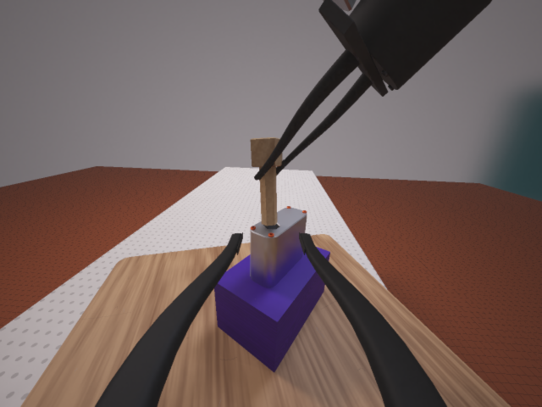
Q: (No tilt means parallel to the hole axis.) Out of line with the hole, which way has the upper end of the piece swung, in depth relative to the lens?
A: Away from the lens

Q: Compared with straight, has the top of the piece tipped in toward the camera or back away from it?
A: It has tipped 8 degrees back away from the camera.

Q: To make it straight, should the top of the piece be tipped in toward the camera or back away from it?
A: It should be tipped 8 degrees in toward the camera.

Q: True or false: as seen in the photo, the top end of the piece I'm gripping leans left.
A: True

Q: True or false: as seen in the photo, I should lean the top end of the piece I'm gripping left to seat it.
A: False

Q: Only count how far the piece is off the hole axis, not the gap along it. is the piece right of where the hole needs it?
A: no

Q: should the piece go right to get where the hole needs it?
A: yes
